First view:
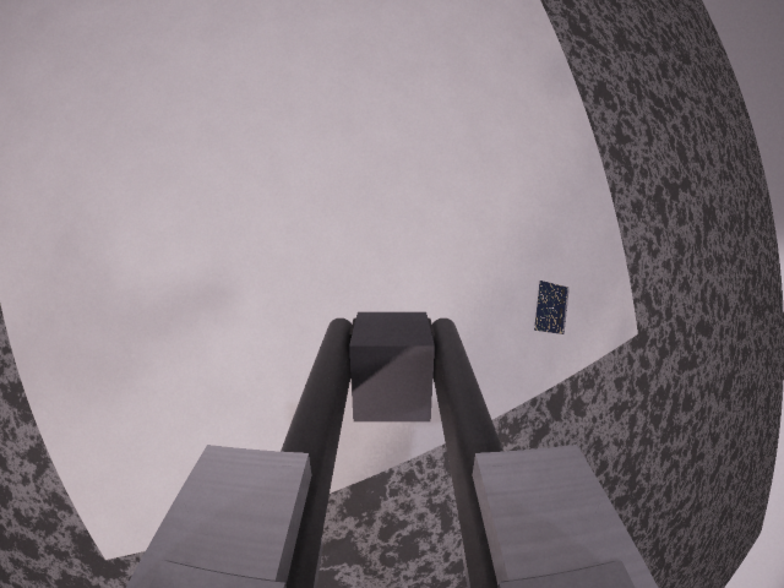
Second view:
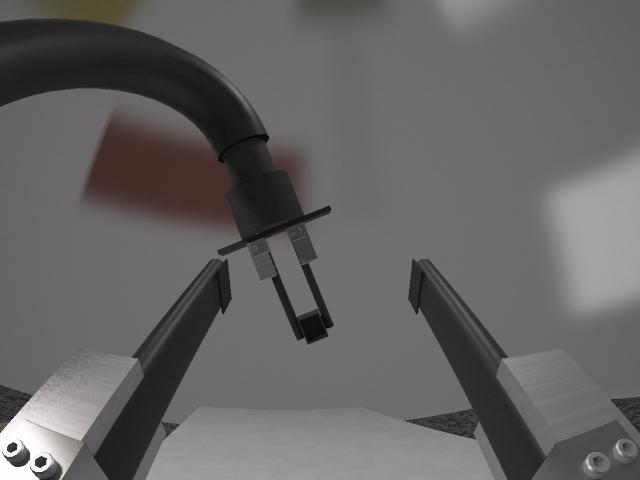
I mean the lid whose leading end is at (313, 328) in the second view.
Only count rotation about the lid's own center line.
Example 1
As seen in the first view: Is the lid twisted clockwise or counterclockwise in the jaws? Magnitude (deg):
0 deg
